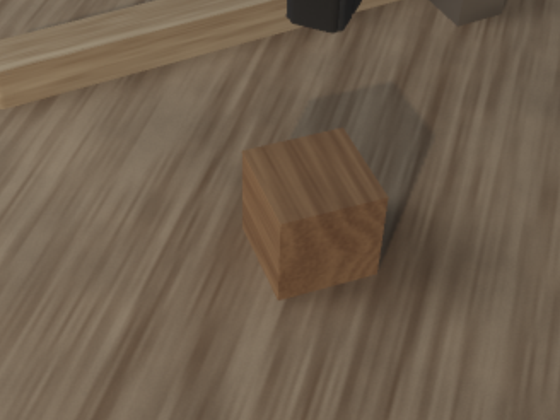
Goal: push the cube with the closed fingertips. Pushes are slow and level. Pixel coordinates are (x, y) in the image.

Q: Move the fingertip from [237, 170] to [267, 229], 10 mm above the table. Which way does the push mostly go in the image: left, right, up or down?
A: down

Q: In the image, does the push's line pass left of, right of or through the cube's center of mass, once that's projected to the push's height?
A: Left of it

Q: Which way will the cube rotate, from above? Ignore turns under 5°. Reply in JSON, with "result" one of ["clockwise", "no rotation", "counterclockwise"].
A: {"result": "counterclockwise"}
